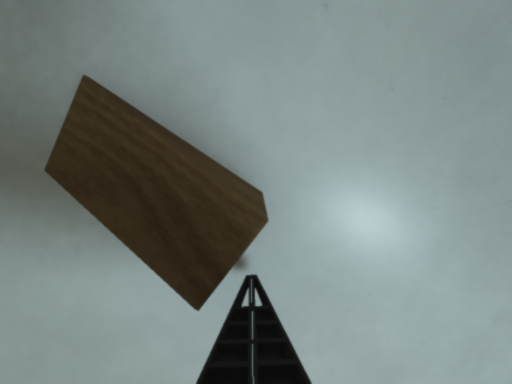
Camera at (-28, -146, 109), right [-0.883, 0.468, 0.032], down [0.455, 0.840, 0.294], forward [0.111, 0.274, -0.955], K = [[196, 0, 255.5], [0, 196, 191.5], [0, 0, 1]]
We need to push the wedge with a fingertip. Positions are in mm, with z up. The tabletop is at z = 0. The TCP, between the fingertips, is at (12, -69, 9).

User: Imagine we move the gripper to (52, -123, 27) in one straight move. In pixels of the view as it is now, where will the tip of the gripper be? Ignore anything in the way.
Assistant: (123, 259)

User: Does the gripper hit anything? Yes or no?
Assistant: Yes
